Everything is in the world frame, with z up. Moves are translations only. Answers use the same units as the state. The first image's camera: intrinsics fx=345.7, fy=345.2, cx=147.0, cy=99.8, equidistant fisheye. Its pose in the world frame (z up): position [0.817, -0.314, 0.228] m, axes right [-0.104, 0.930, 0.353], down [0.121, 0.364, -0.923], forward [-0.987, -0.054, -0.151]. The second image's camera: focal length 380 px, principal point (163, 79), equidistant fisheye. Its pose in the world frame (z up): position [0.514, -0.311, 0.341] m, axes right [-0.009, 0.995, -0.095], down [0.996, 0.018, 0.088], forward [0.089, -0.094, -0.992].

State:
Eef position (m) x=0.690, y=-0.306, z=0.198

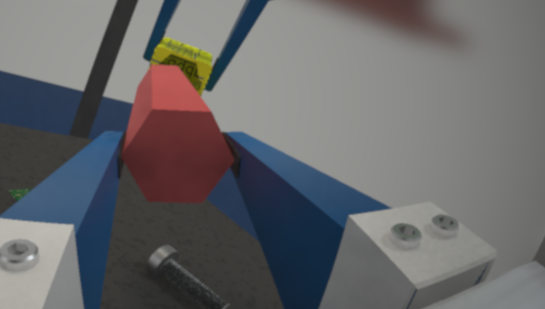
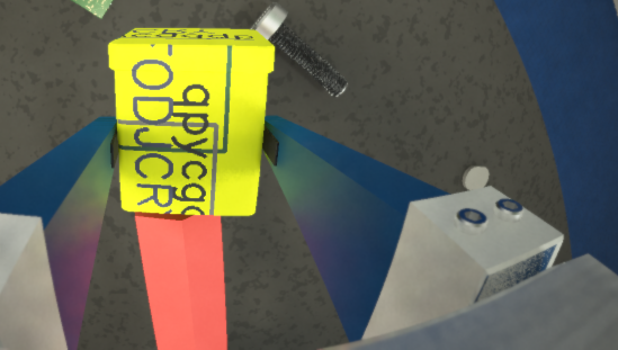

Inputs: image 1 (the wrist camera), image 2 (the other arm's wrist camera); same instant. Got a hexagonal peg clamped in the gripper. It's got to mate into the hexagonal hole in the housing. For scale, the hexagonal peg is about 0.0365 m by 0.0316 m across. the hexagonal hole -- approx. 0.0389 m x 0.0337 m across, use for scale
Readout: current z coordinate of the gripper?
0.198 m
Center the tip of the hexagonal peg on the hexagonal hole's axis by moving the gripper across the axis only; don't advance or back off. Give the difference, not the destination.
x=0.001, y=0.006, z=0.006
